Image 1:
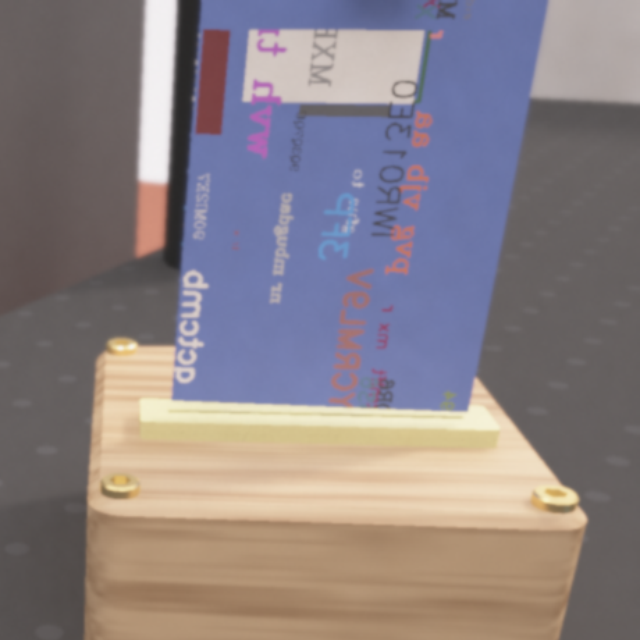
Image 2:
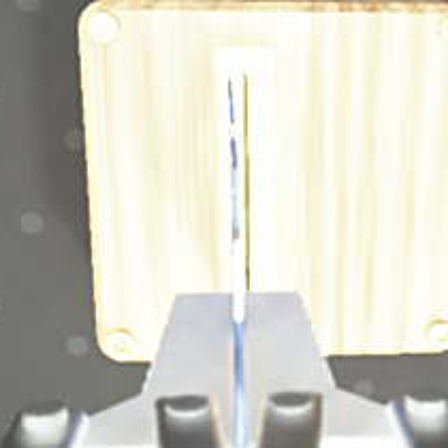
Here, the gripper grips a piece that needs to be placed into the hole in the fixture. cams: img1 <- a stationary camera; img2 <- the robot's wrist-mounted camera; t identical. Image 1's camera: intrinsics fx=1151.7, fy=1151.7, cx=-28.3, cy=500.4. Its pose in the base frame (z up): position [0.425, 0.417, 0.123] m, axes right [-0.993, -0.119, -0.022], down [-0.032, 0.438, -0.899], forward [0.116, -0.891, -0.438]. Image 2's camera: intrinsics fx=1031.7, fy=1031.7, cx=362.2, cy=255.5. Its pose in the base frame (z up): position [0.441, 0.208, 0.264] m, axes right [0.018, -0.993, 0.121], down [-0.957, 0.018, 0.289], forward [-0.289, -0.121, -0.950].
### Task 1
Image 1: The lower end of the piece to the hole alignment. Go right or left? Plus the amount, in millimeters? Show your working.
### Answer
Tip at (317, 406), hole at (313, 413)
Gap along the axis ≈ 2.7 mm
Pushed straight in, it lands at (315, 420)
Its miss has a component of 3.3 px right
Scale that way ≈ 5.5 px/mm
Offset = 3.3 / 5.5 = 0.6 mm
Answer: left, 0.6 mm
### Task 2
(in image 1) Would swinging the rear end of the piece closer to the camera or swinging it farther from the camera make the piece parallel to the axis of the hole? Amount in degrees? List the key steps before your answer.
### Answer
Tip at (317, 406)
50 mm back along its center line: (355, 127)
If it were straight, that would be at (349, 128)
The difference has a component of 0.7 px farther from the camera
At about 0.88 px/mm, that's 0.7 / 0.88 = 0.8 mm
Its rear end leans asin(0.8 / 50) = 1° that way, so its tip points closer to the camera
Answer: closer, 1°
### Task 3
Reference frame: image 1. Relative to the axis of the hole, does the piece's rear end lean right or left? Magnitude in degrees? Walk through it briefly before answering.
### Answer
Tip at (317, 406)
50 mm back along its center line: (355, 127)
If it were straight, that would be at (349, 128)
The difference has a component of 5.1 px right
At about 6.23 px/mm, that's 5.1 / 6.23 = 0.8 mm
Its rear end leans asin(0.8 / 50) = 1° that way, so its tip points left
Answer: right, 1°
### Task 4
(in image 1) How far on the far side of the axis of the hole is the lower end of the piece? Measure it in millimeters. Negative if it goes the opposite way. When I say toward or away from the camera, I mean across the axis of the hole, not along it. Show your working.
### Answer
Image 1: tip at (317, 406), hole at (313, 413)
Image 2: tip at (231, 200), hole at (246, 197)
Let g be the gap along the axis, d the offset away from image 1's camera, and s the offset to the right in image 1
s ≈ 0.6 mm
In image 1 it looks 1.4 mm out along the axis: 0.93 g + 0.36 d = 1.4
In image 2 it looks -3.2 mm across the axis (right is positive): 0.97 d - 0.22 s = -3.2
Solving: g = 2.7 mm, d = -3.2 mm
Answer: -3.2
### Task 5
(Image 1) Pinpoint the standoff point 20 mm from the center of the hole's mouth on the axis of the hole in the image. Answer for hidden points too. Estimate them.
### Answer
(325, 311)
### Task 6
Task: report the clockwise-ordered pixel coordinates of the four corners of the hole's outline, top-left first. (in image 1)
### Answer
(173, 409), (455, 415), (457, 418), (173, 411)
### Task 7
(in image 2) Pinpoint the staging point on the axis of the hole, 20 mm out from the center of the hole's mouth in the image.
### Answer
(247, 220)
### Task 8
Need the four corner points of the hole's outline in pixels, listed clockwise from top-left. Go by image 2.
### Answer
(241, 77), (247, 77), (251, 308), (245, 309)
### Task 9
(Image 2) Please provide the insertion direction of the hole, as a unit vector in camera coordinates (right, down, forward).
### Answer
[-0.12, -0.29, 0.95]
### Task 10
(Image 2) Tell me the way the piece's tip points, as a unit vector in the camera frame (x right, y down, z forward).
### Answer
[-0.13, -0.31, 0.94]
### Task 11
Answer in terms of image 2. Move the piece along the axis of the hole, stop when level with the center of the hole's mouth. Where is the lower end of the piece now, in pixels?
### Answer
(231, 197)
